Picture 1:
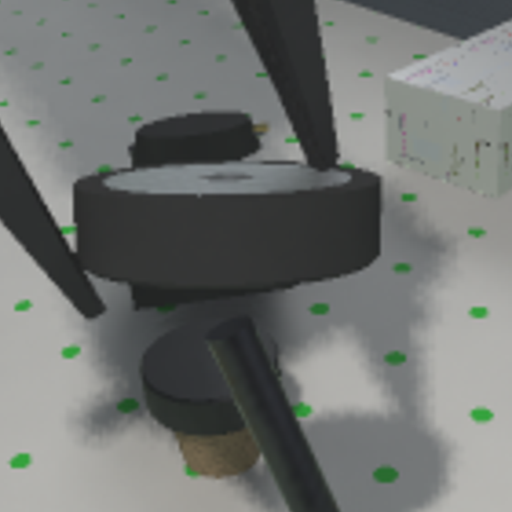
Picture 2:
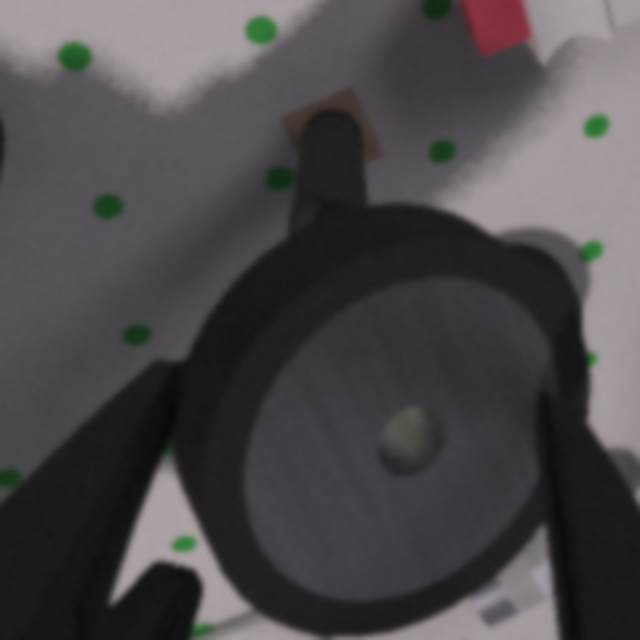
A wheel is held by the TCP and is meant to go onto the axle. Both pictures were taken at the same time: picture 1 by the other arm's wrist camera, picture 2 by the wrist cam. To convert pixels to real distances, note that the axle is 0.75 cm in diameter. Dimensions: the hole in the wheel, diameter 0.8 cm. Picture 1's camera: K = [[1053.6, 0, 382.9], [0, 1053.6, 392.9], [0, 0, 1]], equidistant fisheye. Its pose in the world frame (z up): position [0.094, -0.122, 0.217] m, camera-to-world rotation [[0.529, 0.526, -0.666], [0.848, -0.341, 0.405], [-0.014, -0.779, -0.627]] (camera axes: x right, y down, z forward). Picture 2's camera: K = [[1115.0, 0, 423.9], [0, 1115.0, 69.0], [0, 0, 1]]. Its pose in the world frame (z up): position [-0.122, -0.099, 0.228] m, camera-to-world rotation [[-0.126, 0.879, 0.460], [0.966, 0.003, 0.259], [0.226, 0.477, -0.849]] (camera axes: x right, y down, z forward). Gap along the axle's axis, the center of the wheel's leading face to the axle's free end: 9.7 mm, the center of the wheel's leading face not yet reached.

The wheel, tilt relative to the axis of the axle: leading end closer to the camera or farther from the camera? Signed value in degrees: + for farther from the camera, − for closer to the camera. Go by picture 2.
-5
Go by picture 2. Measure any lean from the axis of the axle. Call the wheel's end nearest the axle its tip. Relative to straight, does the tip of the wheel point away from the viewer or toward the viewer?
toward
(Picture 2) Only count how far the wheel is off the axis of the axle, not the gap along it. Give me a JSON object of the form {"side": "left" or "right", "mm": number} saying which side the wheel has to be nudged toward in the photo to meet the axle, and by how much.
{"side": "left", "mm": 5}
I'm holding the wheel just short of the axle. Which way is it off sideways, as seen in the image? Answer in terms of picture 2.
Right.
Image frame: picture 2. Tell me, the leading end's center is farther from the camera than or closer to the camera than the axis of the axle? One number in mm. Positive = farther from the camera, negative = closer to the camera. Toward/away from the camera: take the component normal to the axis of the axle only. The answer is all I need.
0
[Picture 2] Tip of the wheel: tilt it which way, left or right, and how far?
22° to the right
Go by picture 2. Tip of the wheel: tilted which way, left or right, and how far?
22° to the left
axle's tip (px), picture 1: (228, 328)
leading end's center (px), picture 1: (228, 256)
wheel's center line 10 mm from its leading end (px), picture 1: (227, 189)
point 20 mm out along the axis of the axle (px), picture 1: (173, 208)
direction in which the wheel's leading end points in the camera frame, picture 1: [-0.02, 0.95, 0.32]
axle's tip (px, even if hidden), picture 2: (326, 358)
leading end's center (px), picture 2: (366, 389)
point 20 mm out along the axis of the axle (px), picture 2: (324, 434)
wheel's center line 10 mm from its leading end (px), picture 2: (404, 433)
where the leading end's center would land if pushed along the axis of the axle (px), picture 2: (364, 356)
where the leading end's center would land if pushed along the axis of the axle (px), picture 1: (253, 312)
